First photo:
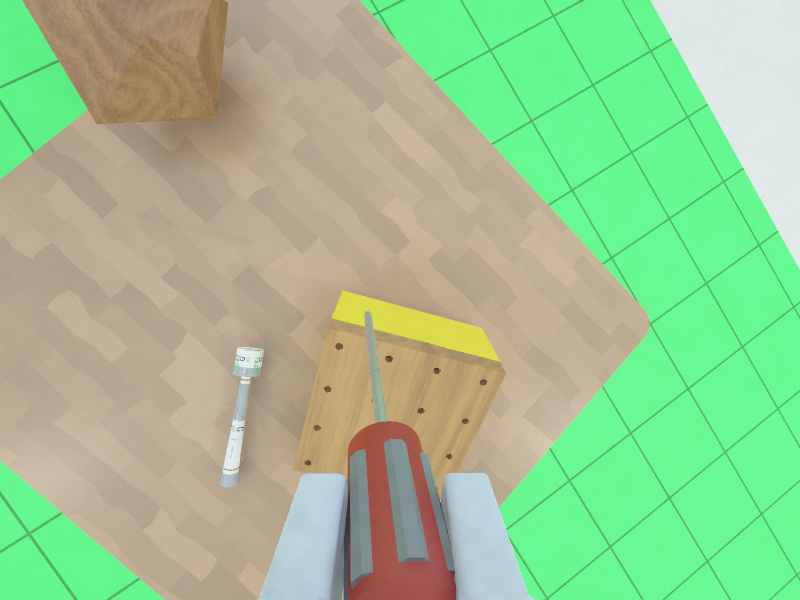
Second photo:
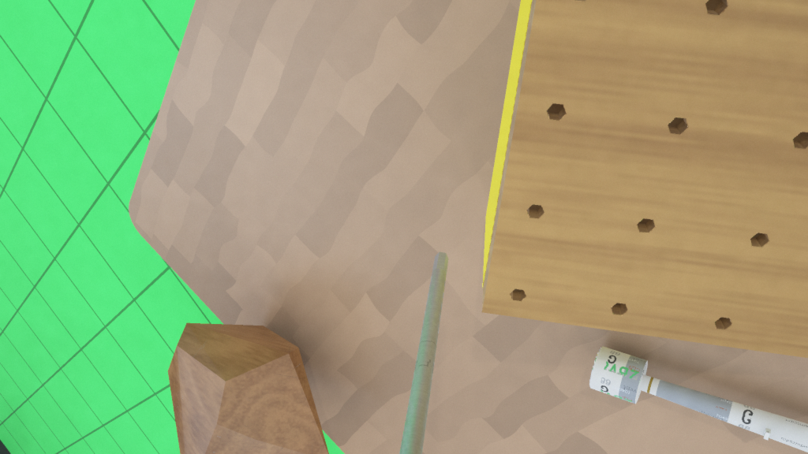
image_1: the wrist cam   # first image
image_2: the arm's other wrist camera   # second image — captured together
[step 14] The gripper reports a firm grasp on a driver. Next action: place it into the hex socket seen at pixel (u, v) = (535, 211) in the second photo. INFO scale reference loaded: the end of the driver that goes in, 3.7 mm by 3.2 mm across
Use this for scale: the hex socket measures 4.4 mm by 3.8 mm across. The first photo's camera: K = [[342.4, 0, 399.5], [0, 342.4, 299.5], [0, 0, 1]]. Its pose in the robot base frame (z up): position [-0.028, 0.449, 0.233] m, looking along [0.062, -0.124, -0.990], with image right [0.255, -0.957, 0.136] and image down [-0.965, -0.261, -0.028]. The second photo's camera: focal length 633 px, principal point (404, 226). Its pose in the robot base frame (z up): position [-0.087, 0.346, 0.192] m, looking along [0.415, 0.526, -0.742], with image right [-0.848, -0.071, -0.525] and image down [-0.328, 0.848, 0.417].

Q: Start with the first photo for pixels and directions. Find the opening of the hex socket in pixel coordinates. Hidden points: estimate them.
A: (388, 359)
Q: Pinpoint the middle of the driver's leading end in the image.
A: (367, 313)
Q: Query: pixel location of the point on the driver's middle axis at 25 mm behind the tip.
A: (370, 339)
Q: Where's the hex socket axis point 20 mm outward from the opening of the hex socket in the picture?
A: (388, 381)
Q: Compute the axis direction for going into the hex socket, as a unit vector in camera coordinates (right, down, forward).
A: [-0.02, -0.37, 0.93]
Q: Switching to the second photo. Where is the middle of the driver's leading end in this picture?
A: (441, 257)
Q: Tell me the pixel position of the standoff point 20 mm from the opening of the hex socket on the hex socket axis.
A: (539, 255)
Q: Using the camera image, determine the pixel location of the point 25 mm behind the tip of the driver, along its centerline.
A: (434, 305)
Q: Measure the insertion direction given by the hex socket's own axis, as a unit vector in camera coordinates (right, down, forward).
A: [0.13, -0.51, 0.85]
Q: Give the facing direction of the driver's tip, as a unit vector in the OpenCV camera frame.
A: [0.12, -0.40, 0.91]
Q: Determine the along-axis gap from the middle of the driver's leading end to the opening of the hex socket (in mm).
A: 0 mm
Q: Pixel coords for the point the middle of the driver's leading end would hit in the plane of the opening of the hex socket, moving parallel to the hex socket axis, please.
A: (441, 256)
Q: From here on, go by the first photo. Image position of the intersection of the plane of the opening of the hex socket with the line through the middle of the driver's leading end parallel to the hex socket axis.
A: (367, 313)
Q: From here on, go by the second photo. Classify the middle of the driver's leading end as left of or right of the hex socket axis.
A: Left
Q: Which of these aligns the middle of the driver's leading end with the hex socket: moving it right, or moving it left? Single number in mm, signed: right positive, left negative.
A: +24
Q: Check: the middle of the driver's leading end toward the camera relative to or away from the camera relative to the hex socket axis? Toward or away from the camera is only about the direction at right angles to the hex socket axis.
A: Away
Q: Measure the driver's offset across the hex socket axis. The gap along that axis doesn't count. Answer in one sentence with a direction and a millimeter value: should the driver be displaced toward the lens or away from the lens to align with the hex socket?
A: It should be displaced 15 mm toward the lens.
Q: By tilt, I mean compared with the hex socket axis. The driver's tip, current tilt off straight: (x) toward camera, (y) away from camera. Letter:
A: y
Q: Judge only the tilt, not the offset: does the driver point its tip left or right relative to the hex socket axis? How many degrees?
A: Left, 0.7°
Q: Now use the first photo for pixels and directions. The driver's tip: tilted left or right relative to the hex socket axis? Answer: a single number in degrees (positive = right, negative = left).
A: -7.0
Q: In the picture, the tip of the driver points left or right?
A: left
